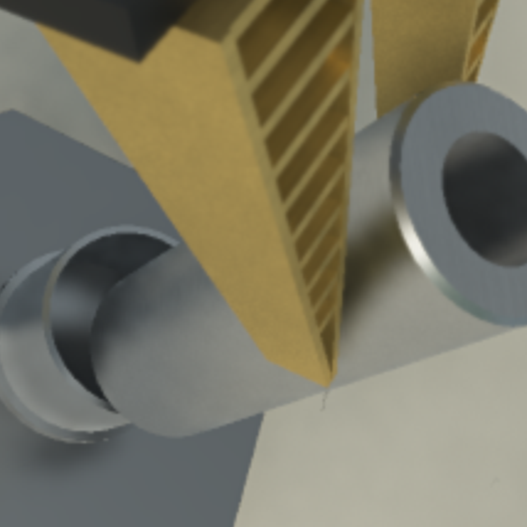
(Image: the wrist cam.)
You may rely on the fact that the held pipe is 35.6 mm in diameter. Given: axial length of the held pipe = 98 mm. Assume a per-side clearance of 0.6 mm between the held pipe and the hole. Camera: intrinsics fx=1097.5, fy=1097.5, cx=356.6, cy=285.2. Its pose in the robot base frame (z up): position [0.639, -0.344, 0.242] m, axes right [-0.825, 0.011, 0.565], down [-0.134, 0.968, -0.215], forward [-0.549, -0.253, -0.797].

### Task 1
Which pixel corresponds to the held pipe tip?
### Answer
x=171, y=350
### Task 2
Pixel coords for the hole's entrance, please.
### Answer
x=137, y=319
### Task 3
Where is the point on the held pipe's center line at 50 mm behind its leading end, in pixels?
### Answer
x=305, y=288
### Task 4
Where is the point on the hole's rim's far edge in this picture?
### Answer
x=210, y=289
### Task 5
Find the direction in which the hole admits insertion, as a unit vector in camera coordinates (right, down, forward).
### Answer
[-0.56, 0.21, 0.80]
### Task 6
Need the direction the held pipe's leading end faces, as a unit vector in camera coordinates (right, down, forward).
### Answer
[-0.58, 0.26, 0.77]
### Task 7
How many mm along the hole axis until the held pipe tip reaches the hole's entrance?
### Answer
1.1 mm
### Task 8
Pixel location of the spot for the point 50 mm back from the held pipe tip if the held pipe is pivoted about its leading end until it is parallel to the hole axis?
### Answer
x=299, y=301
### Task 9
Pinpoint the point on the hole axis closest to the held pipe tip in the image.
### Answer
x=139, y=318
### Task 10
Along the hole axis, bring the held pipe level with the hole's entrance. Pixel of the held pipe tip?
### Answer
x=169, y=351
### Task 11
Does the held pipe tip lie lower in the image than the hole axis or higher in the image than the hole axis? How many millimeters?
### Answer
lower, 8.7 mm
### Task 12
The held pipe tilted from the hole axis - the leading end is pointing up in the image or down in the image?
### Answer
down
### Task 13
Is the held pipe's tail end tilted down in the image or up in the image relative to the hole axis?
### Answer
up
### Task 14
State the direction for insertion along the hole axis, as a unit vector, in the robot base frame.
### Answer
[0.00, 0.00, -1.00]
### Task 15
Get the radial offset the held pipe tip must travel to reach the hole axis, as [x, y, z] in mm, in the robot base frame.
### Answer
[7.3, -5.9, 0.0]
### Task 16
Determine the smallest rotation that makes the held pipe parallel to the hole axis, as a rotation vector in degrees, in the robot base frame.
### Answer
[-3, 1, 0]
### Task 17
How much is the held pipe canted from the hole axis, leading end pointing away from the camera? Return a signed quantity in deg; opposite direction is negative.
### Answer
-3
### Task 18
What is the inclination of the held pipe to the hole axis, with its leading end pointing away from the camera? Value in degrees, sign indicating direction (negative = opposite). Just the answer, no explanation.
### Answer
-3
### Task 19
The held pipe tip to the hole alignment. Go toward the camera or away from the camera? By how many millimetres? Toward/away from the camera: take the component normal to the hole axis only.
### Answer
toward, 3.7 mm
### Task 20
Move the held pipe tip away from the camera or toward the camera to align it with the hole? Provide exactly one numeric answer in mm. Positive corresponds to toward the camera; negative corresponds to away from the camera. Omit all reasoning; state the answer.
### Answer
3.7
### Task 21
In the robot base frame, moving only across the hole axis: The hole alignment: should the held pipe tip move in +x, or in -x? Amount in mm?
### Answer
+x, 7.3 mm
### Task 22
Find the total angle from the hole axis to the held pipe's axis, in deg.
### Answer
3 deg
